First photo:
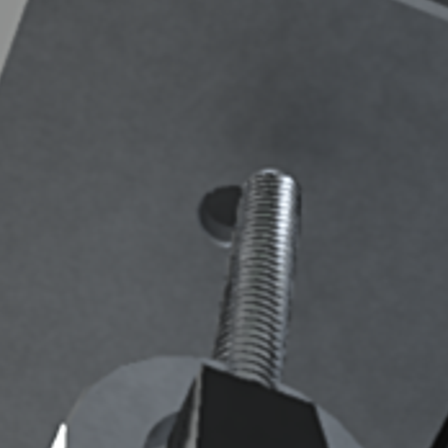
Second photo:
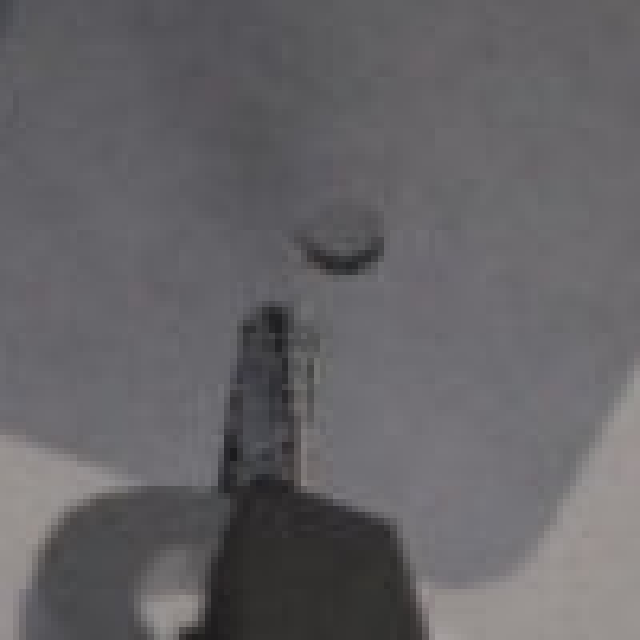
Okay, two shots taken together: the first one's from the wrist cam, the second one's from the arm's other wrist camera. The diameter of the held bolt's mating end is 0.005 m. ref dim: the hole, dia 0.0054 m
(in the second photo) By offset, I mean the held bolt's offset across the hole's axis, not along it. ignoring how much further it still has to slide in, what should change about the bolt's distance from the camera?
make it closer

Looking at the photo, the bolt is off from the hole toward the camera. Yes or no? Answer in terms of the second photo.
No

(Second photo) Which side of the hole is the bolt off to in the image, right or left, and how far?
Left, 3.0 mm

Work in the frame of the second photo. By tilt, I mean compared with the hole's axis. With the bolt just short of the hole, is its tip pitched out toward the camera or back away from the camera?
Back away from the camera
